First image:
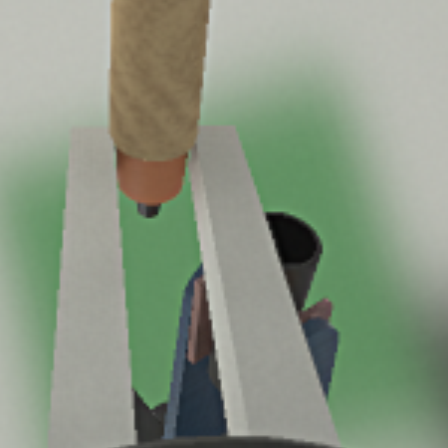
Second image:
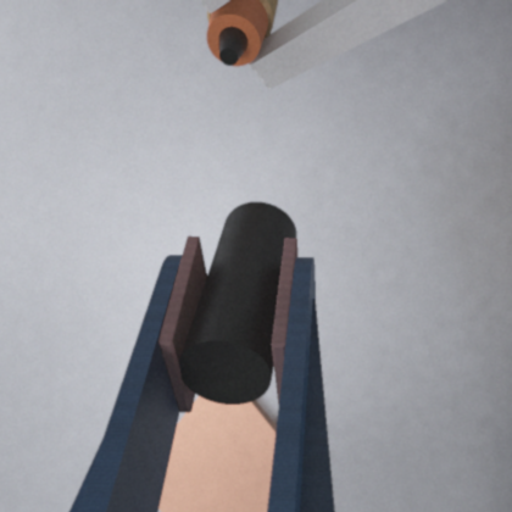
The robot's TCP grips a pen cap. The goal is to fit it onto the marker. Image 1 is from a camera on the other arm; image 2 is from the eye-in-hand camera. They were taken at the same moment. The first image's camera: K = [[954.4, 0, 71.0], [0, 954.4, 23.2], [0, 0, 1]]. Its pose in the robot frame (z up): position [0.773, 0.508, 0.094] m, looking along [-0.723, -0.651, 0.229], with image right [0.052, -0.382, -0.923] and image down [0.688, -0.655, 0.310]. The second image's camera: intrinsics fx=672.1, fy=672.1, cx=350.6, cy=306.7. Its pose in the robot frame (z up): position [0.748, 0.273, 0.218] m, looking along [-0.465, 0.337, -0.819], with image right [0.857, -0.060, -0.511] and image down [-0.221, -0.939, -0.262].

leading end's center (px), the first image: [282, 238]
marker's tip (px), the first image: [148, 210]
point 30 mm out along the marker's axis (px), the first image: [142, 317]
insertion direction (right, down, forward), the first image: [-0.01, -0.82, -0.58]
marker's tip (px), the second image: [228, 57]
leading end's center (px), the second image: [260, 232]
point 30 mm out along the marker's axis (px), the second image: [205, 136]
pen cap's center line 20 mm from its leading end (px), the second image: [246, 290]
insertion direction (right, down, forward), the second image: [0.01, -0.73, 0.69]
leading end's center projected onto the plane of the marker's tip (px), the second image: [269, 177]
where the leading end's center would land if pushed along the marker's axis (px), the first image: [295, 165]

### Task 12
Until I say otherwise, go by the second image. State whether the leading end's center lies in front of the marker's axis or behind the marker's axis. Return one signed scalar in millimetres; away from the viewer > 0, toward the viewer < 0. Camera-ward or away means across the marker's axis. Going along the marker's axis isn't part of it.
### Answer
27

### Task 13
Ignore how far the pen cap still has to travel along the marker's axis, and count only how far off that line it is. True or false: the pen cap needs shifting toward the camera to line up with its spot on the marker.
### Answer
True

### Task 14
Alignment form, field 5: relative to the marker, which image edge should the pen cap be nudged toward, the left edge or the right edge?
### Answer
Left edge

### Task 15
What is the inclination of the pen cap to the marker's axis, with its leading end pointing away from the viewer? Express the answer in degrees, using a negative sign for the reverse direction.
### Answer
5

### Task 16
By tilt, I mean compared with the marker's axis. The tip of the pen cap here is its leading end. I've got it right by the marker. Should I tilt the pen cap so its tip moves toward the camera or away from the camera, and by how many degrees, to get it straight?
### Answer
Tip toward the camera, 5°

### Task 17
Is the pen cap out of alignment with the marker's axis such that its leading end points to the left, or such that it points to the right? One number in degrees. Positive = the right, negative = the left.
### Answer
3
